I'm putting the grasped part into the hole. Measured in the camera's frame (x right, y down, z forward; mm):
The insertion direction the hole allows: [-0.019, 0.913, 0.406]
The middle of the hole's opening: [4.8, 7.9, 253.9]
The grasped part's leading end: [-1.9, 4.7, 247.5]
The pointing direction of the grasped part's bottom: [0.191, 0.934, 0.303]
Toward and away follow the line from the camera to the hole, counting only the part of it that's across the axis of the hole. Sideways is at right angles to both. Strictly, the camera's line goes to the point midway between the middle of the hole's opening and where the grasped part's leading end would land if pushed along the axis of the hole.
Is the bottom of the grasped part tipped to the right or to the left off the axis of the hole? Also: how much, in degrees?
12° right
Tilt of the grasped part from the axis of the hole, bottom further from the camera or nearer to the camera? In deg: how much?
6° nearer
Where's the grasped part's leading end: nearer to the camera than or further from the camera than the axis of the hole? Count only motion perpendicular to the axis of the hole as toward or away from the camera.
Nearer
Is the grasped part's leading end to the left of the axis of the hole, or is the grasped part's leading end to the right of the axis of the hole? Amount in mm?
6.7 mm left
